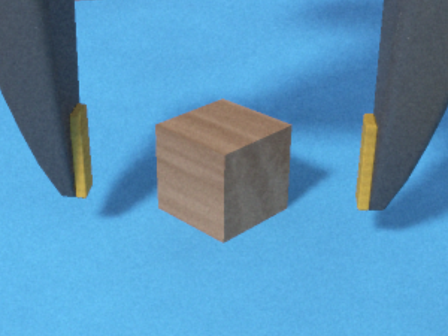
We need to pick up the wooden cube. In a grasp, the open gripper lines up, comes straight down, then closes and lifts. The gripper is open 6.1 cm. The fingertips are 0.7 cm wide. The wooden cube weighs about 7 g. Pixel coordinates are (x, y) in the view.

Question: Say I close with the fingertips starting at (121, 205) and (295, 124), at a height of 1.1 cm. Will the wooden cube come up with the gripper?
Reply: Yes
